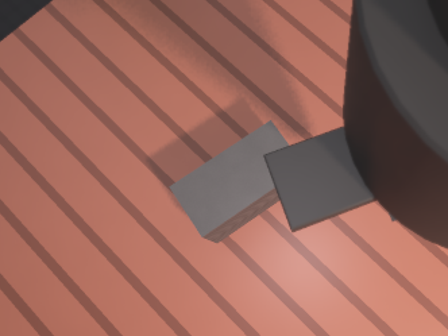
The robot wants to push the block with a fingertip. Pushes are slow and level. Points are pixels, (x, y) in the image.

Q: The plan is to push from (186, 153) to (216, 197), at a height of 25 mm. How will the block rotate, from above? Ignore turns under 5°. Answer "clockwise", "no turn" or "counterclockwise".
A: counterclockwise

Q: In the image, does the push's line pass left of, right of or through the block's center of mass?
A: Left of it

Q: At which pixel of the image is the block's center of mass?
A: (243, 183)

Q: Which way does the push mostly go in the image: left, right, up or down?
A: down
